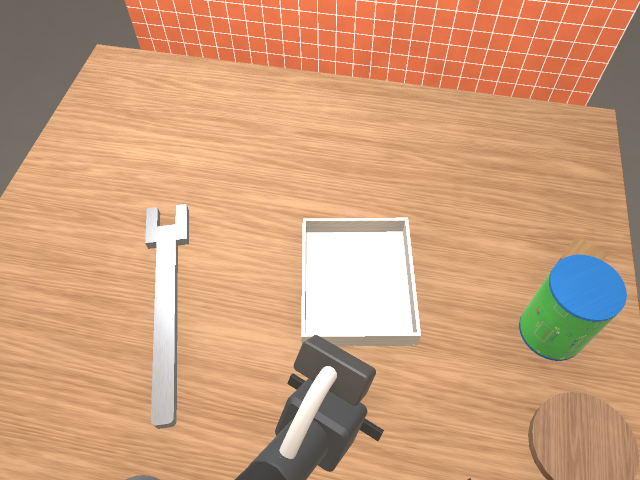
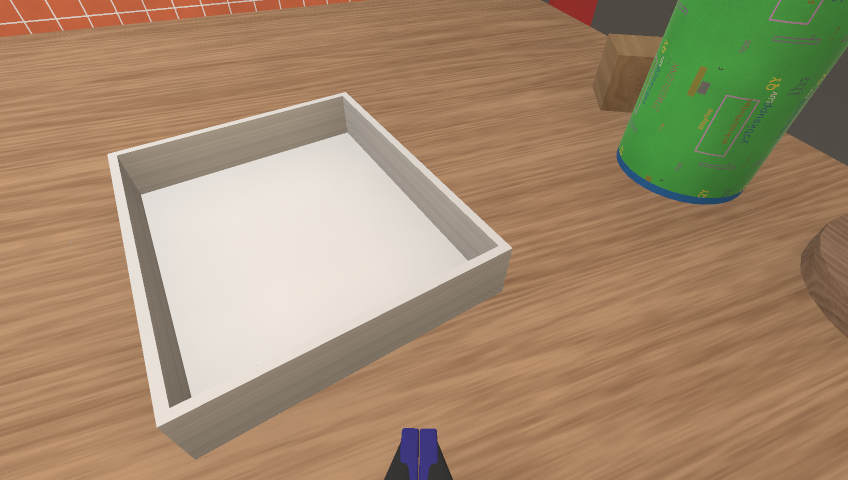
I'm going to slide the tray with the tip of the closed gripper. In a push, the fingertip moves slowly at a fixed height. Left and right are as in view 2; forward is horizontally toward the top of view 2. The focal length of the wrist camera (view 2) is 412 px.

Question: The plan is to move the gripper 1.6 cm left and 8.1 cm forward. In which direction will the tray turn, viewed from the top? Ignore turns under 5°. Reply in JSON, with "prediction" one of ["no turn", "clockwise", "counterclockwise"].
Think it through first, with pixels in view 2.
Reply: The push goes from [419, 440] to [386, 260].
In view 2, it goes mostly up.
The center of mass is at [296, 227]. Projected to the push's height, it's at [298, 233].
The push's line passes right of the center of mass.
Pushing up, right of the center of mass, turns it counterclockwise.
Answer: {"prediction": "counterclockwise"}
